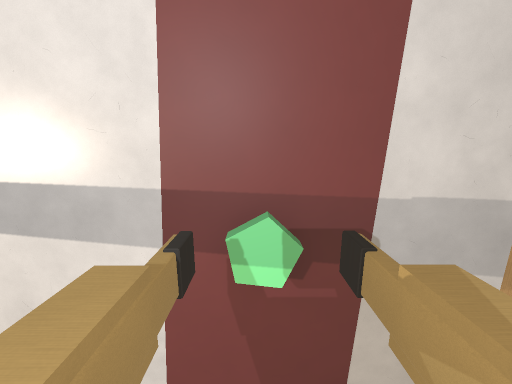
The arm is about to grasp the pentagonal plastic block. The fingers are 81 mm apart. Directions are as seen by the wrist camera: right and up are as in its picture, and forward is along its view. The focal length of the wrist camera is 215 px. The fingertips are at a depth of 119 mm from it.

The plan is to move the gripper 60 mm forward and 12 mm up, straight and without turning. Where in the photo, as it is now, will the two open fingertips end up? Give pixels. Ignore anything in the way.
(214, 217) and (311, 217)

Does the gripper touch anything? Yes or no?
No
